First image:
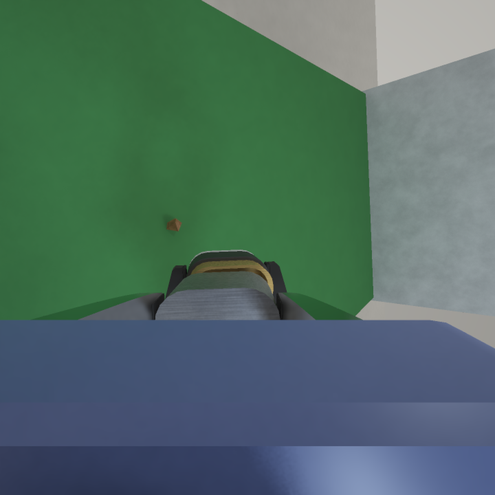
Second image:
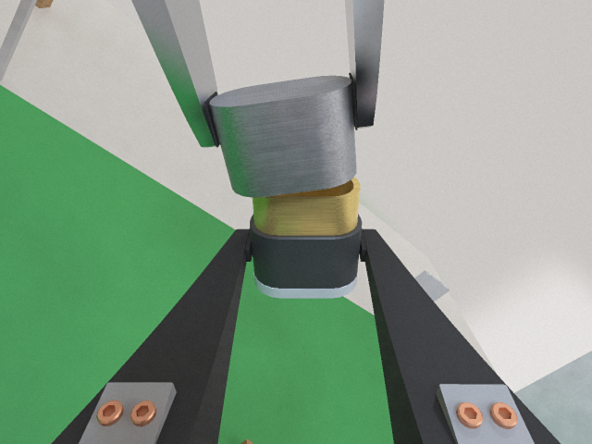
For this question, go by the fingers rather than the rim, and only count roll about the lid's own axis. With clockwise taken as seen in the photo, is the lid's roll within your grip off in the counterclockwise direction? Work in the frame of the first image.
Yes

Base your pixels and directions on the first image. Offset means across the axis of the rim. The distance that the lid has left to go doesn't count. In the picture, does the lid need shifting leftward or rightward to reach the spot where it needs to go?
It needs shifting rightward.

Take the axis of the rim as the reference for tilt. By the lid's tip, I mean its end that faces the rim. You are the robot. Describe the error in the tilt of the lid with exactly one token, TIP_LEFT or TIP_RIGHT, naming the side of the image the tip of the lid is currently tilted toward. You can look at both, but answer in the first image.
TIP_RIGHT

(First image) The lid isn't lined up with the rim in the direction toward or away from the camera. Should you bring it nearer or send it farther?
Nearer
